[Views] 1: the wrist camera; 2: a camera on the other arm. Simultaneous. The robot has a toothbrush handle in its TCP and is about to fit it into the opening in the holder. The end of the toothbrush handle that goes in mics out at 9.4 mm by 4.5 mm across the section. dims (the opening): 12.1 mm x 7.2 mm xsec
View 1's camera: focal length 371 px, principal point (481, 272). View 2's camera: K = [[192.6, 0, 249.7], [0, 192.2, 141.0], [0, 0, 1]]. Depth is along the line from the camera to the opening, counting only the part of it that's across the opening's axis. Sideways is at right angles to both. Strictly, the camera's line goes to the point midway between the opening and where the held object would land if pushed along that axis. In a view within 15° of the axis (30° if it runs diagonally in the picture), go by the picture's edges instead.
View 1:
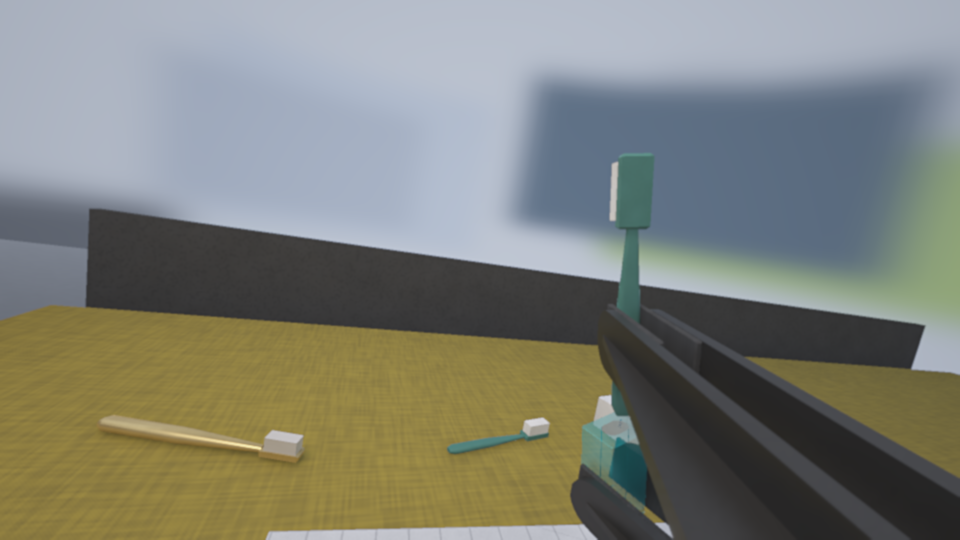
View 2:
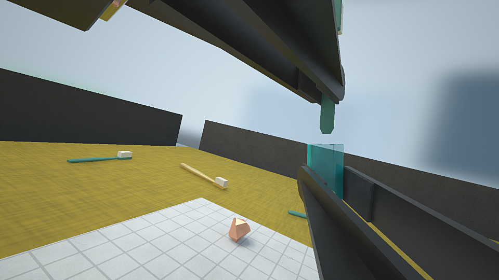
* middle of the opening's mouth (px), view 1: (615, 427)
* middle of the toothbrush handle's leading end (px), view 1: (622, 414)
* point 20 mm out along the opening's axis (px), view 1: (616, 381)
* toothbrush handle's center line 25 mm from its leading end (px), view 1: (625, 354)
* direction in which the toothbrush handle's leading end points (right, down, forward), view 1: [0.02, 0.99, 0.17]
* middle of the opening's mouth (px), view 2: (324, 144)
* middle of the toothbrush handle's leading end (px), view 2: (326, 133)
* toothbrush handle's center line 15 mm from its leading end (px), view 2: (327, 112)
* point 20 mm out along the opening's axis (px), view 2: (324, 116)
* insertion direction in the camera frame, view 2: [-0.02, 1.00, -0.02]
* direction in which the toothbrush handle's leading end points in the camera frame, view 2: [-0.06, 1.00, -0.04]
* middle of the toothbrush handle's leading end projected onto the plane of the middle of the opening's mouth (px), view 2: (326, 144)
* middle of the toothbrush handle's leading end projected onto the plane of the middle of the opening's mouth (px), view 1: (622, 431)
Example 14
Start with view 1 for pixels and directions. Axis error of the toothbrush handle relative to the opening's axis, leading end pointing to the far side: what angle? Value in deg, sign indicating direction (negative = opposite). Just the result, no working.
-2.4
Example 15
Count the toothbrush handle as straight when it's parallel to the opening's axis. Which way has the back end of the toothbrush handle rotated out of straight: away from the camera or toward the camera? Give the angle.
Away from the camera, 2.4°
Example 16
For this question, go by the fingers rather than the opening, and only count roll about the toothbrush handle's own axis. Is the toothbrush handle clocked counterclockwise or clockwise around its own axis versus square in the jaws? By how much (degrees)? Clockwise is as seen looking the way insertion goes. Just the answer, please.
0.0 degrees
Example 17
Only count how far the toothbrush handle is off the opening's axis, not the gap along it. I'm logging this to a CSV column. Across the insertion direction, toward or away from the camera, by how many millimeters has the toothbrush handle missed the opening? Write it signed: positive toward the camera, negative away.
1.6
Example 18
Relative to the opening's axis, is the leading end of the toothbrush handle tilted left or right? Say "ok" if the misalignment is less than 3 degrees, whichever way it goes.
ok
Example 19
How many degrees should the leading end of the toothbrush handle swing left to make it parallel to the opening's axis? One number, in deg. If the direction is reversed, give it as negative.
-0.5
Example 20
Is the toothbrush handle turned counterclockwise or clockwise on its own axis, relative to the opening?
clockwise
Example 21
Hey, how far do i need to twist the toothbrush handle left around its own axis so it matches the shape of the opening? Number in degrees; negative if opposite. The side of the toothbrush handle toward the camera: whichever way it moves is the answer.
-30.0
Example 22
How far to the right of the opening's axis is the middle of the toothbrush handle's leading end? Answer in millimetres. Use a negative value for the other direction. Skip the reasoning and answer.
2.6
